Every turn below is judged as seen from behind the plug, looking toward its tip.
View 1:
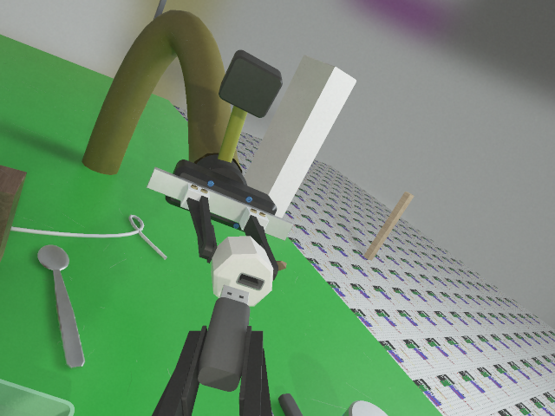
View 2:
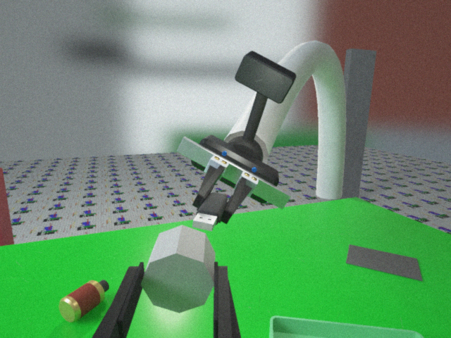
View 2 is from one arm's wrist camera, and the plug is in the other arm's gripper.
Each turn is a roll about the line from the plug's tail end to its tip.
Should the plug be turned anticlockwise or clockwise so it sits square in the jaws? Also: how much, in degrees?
19° anticlockwise
